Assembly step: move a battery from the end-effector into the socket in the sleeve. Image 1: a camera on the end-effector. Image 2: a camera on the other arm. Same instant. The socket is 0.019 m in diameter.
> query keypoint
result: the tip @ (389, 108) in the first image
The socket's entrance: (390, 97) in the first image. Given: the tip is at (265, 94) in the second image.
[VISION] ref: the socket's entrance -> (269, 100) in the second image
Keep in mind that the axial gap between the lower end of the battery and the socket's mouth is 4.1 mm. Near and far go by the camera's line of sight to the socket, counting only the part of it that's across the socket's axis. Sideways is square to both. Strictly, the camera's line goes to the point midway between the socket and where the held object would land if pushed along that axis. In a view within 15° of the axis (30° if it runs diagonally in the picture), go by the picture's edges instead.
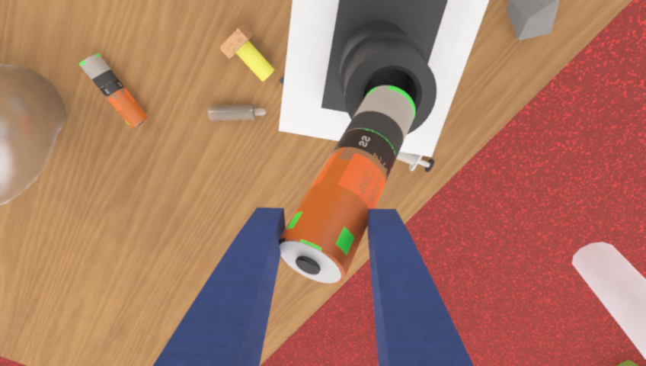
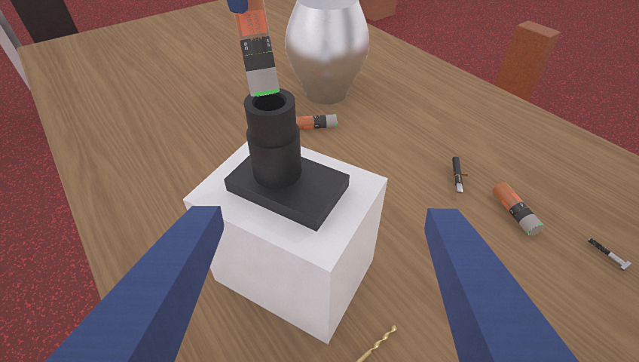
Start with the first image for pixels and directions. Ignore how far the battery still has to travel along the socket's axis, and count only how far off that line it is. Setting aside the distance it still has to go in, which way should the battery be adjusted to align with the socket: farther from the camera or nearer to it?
Nearer
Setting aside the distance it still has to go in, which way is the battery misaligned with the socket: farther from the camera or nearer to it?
Farther
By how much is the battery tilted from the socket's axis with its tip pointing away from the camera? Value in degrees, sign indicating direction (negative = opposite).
-7
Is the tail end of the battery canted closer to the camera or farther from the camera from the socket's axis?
farther
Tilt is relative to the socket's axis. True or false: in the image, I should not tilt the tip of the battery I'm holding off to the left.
False
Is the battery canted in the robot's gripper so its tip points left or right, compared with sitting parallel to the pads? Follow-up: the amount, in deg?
22° right
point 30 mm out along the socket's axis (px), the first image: (402, 130)
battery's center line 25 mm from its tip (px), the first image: (365, 154)
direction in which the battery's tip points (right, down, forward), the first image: [0.41, -0.69, 0.59]
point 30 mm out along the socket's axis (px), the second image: (264, 55)
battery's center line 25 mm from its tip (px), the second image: (257, 52)
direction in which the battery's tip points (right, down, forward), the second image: [0.15, 0.94, 0.32]
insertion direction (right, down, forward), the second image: [0.00, 0.70, 0.71]
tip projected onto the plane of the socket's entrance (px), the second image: (266, 99)
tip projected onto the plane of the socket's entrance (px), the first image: (388, 104)
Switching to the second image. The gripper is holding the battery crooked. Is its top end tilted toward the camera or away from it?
away
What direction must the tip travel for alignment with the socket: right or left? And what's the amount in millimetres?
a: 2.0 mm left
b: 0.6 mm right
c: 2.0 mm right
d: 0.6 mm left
c
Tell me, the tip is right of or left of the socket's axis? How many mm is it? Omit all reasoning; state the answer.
2.0 mm left
